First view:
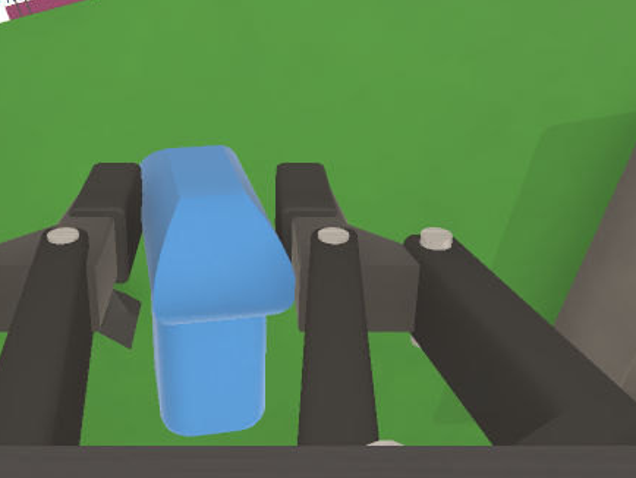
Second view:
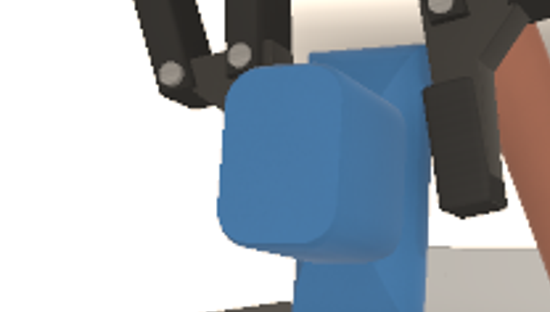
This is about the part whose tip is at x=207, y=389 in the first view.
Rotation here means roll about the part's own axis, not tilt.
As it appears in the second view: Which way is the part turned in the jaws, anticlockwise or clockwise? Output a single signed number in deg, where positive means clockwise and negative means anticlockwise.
+10.3
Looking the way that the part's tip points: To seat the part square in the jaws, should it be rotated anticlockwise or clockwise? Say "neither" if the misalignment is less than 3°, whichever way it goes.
clockwise
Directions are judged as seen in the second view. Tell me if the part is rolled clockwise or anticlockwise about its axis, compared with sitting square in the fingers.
clockwise
